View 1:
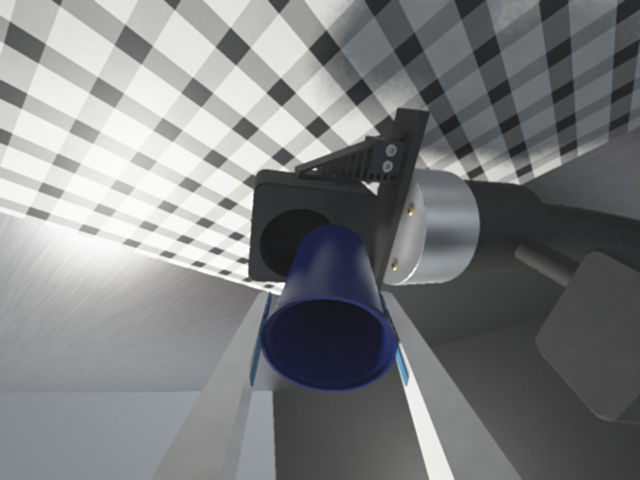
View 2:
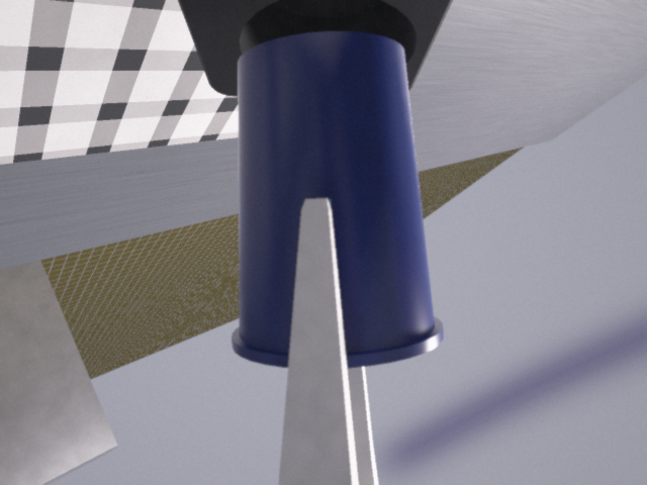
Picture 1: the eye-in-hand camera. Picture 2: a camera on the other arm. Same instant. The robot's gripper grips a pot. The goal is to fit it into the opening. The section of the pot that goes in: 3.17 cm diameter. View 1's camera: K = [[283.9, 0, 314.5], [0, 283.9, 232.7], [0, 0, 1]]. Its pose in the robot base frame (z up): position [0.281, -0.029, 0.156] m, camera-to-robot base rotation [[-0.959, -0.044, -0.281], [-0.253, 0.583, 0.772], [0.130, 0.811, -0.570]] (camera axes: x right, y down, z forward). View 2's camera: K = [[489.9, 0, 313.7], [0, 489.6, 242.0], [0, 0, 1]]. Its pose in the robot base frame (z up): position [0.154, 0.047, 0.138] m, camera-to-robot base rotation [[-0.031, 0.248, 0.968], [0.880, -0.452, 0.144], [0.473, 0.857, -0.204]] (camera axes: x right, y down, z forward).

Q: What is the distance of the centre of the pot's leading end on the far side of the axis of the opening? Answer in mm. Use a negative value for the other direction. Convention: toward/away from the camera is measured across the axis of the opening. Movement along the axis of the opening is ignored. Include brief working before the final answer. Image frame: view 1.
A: View 1: leading end at x=332, y=254, opening at x=299, y=245
View 2: leading end at x=320, y=62, opening at x=327, y=50
Let g be the gap along the axis, d the offset away from view 1's camera, and s the offset to the right in view 1
s ≈ 13.5 mm
In view 1 it looks 7.6 mm out along the axis: 0.48 g + 0.87 d - 0.09 s = 7.6
In view 2 it looks 2.2 mm out along the axis: 0.85 g - 0.19 d - 0.48 s = 2.2
Solving: g = 11.1 mm, d = 4.0 mm
Answer: 4.0

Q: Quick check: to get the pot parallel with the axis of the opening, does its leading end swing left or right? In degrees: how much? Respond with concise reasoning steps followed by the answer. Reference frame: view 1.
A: Leading end at x=332, y=254
50 mm back along its center line: x=327, y=340
If it were straight, that would be at x=366, y=335
The difference has a component of 37.8 px left
At about 3.22 px/mm, that's 37.8 / 3.22 = 11.7 mm
Its back end leans asin(11.7 / 50) = 14° that way, so its leading end points right
Answer: Left, 14°
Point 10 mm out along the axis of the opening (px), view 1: x=301, y=256
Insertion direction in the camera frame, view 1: [-0.16, -0.43, 0.89]
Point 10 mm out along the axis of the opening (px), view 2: x=327, y=91
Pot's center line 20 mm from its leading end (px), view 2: x=326, y=167
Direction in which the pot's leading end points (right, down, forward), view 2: [-0.06, -1.00, -0.06]
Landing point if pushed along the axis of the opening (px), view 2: x=320, y=10
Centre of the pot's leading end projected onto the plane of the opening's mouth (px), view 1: x=327, y=243

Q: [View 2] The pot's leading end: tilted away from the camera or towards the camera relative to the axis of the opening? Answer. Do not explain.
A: Towards

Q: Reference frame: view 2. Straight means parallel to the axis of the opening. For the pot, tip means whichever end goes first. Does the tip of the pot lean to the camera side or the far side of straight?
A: It leans to the camera side, by 13°.
